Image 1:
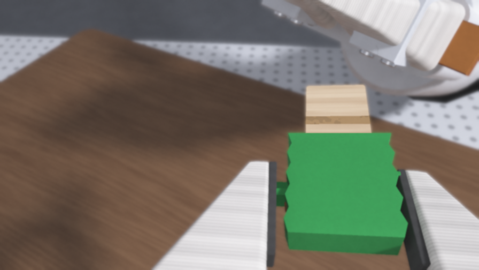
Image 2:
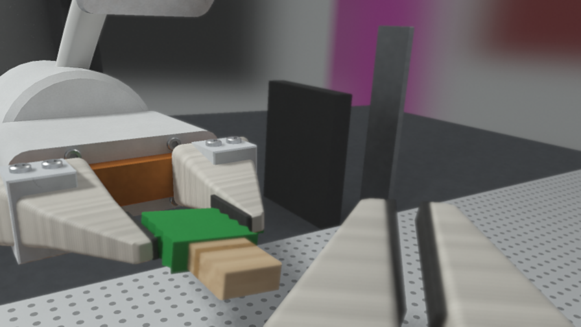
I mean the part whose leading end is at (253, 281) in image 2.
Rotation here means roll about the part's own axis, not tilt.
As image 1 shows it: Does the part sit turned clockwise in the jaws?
no
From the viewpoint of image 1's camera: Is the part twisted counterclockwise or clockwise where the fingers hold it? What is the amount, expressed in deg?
counterclockwise, 8°
